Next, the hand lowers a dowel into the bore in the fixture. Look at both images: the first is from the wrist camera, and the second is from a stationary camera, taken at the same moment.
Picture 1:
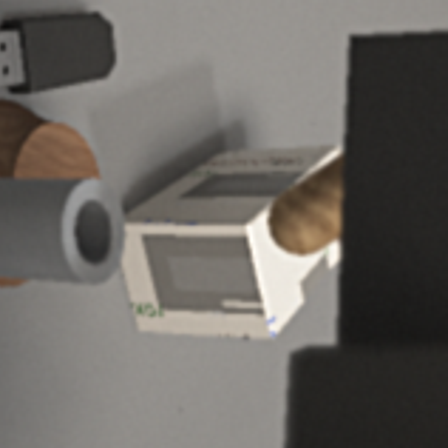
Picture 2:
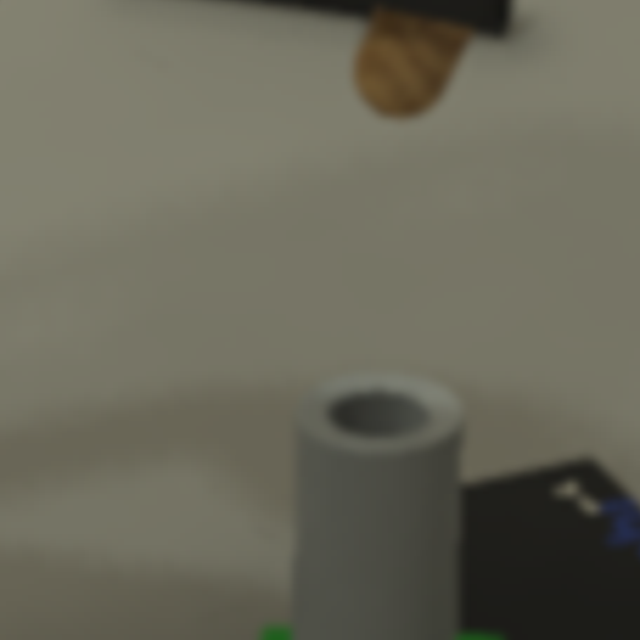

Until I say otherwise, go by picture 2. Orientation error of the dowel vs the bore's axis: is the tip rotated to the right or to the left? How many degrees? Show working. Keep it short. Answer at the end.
Tip at [379, 113]
10 mm back along its center line: [433, 6]
If it were straight, that would be at [381, 1]
The difference has a component of 51.8 px to the right
At about 11.95 px/mm, that's 51.8 / 11.95 = 4.3 mm
Its back end leans asin(4.3 / 10) = 25° that way, so its tip points to the left
Final answer: left, 25°

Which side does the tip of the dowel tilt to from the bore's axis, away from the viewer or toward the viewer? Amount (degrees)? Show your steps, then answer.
If it were straight, the dowel would be seen about 67° from end-on
It's seen about 82° from end-on
Its back end leans 82 - 67 = 15° away from the viewer, so its tip points toward the viewer
Final answer: toward, 15°

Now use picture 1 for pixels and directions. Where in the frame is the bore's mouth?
[95, 231]

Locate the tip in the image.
[276, 238]

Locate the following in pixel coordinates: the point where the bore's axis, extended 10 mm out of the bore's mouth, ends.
[156, 233]

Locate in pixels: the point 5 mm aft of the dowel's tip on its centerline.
[307, 218]

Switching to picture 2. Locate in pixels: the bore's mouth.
[379, 411]

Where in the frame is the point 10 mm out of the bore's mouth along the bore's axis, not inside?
[382, 304]

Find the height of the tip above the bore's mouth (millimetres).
27.4 mm

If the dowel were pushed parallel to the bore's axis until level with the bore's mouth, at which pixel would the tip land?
[372, 411]

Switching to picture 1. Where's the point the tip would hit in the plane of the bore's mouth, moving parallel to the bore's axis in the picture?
[94, 236]

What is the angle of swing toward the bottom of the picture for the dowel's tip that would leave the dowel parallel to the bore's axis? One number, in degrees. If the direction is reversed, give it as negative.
-29

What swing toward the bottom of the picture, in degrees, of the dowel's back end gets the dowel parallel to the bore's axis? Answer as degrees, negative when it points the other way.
29
